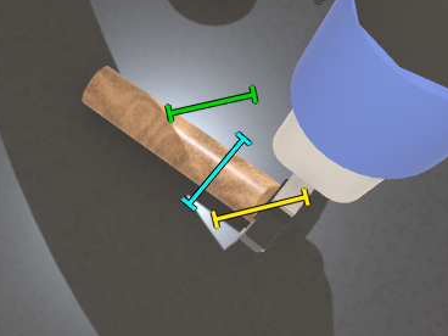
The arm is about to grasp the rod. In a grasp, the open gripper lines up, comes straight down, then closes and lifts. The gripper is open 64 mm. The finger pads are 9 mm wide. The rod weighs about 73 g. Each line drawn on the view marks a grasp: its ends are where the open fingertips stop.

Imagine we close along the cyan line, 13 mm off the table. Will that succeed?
Yes.
